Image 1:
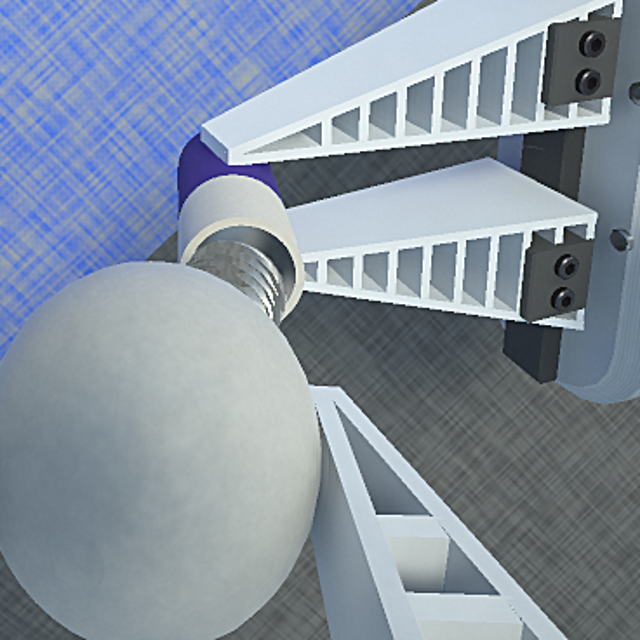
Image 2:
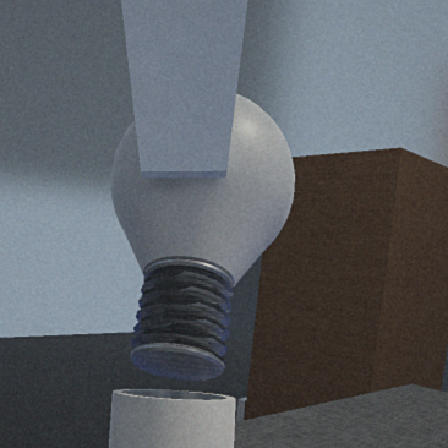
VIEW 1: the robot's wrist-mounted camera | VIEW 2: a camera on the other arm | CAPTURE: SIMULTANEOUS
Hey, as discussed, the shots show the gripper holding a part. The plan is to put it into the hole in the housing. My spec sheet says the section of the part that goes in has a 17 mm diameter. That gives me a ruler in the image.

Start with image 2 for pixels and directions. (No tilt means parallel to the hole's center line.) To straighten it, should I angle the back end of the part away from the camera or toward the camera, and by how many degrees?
Toward the camera, 19 degrees

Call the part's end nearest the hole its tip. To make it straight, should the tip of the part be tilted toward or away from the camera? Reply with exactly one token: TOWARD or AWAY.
AWAY

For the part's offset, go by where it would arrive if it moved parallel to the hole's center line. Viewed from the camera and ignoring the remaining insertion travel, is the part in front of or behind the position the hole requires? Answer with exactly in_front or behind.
behind

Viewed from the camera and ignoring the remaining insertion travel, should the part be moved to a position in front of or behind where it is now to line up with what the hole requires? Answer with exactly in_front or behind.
in_front

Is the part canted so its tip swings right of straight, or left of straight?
Left

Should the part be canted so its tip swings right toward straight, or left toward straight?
Right

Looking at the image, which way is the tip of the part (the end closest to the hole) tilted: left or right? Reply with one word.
left
